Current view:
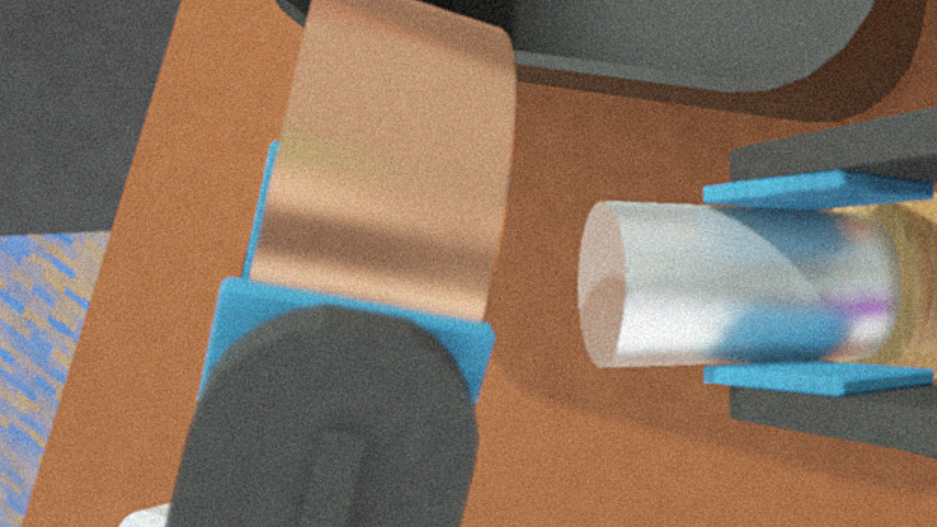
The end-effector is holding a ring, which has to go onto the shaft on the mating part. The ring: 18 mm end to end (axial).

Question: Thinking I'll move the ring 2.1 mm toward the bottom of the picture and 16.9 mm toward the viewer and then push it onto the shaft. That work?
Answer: Not yet. That move goes the wrong way. Swing the ring's back end 11° toward the bottom of the picture and 3° away from the viewer, pivoting on its leading end. Move the ring 2.1 mm toward the bottom of the picture and 16.9 mm away from the viewer. Then push it straight on.

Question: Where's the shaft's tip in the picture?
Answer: (600, 284)

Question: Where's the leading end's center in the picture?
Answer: (442, 265)

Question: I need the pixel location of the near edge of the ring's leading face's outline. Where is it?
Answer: (497, 266)

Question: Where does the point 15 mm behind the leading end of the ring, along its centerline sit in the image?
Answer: (296, 236)

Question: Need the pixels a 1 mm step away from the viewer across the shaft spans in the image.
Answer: 2.1

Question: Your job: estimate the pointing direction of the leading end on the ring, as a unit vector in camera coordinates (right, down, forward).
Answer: [0.88, 0.19, 0.43]

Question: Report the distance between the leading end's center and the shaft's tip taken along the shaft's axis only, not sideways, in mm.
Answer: 23.2 mm

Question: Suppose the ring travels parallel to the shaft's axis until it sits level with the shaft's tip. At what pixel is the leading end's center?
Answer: (640, 268)

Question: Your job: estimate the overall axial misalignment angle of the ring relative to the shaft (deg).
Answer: 12°

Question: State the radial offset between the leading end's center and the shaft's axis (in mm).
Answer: 17.1 mm
